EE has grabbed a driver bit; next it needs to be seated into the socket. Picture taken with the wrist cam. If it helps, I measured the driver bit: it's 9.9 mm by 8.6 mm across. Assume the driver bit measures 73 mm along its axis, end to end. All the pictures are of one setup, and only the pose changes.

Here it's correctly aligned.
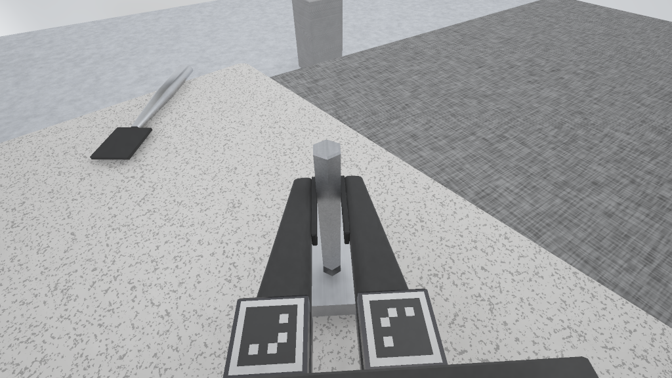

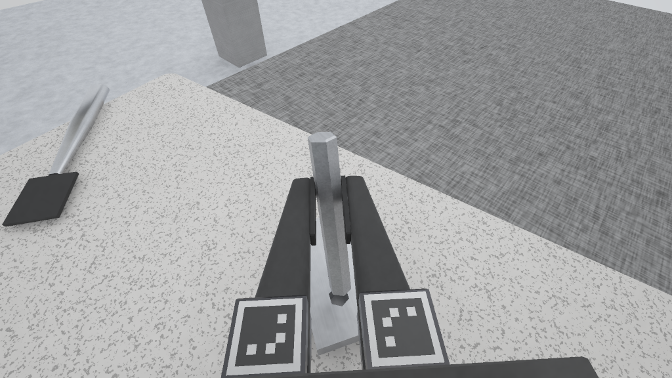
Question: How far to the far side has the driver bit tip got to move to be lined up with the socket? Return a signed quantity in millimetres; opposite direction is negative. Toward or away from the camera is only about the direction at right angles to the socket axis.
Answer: 1.4
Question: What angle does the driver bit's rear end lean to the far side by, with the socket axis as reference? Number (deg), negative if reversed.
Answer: 20

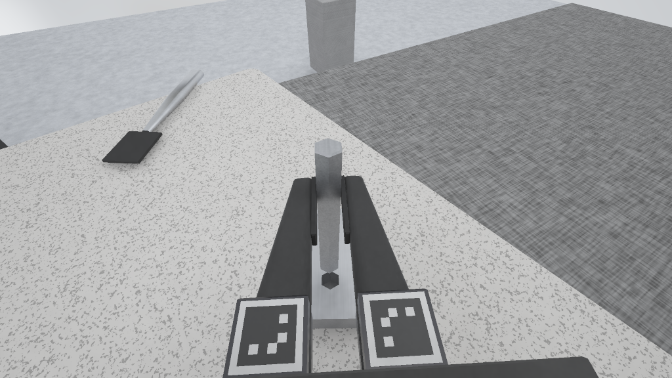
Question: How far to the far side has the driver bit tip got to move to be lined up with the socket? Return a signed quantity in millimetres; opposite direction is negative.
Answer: -2.2
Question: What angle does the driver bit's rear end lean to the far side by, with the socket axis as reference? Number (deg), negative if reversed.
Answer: 2

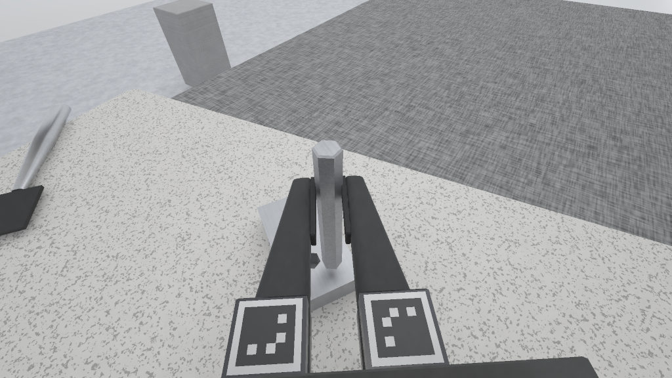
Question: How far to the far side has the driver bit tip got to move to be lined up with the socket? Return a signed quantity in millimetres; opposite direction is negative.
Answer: 5.7
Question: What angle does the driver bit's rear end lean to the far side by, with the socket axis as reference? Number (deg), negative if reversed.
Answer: 0

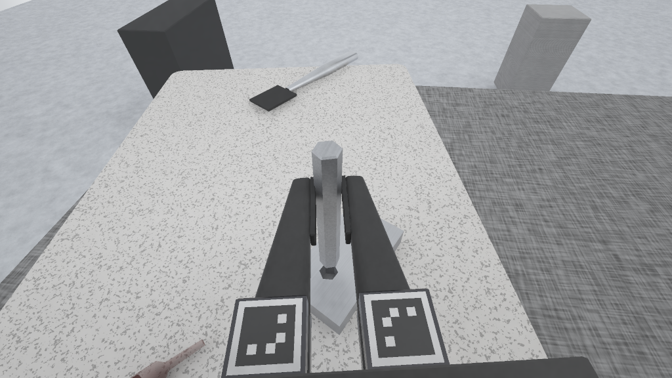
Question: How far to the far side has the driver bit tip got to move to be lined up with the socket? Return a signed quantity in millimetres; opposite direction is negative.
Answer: 1.5
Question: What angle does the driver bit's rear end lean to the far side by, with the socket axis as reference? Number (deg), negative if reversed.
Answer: -1

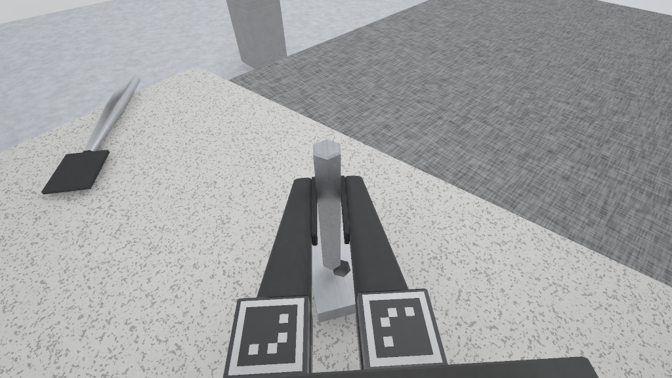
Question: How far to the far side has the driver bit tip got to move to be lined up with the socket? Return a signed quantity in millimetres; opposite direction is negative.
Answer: 0.5
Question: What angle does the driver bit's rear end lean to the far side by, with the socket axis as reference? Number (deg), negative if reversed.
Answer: 2

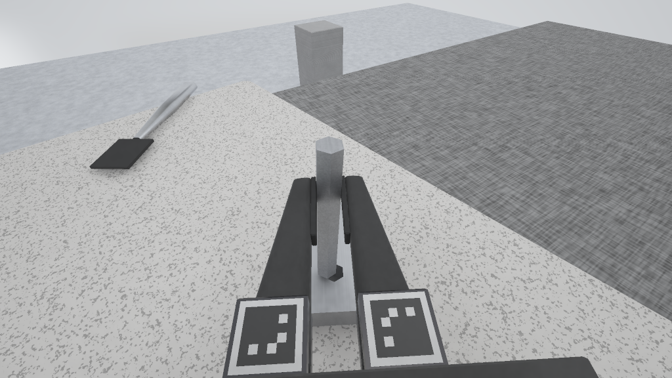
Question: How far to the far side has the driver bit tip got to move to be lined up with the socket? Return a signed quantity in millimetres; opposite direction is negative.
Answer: -0.7
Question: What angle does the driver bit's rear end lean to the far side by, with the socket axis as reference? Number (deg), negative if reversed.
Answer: 0
